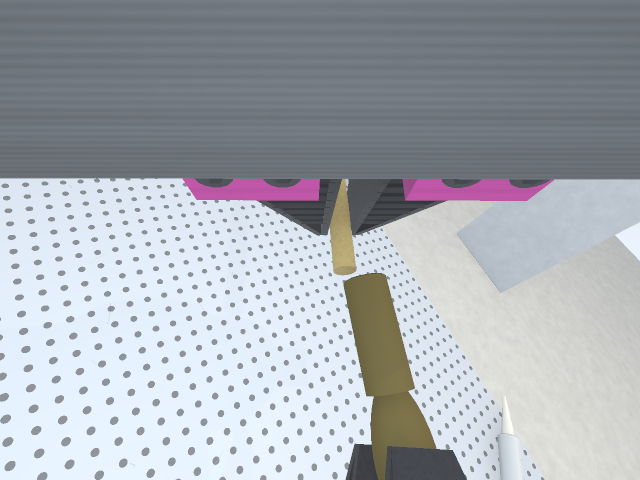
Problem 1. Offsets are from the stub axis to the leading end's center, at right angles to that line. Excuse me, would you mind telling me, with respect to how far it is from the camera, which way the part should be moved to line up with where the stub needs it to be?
Nearer the camera
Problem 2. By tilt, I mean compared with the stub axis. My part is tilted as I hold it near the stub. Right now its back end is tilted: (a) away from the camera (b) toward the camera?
a
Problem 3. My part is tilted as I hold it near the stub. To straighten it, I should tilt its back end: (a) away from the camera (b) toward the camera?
b
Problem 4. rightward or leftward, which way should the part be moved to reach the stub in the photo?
leftward
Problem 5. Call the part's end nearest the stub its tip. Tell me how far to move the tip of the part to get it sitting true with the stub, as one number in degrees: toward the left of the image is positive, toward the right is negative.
-6°
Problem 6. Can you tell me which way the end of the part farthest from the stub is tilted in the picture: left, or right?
Right
